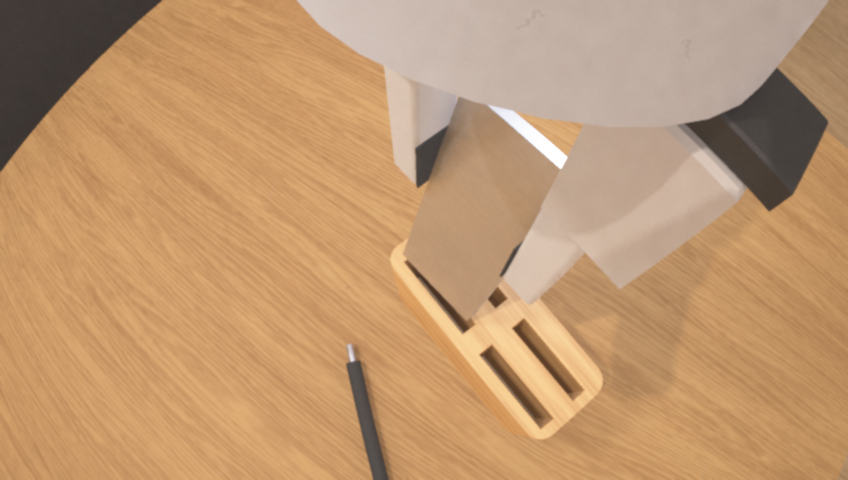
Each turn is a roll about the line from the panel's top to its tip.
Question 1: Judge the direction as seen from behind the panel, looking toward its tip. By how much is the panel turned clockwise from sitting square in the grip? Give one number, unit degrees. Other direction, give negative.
-3
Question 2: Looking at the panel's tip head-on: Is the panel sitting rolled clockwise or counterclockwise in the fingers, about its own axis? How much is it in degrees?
Clockwise, 3°
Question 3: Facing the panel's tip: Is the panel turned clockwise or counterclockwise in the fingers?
Clockwise
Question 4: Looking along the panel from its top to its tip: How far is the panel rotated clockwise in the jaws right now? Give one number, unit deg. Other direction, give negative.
-3
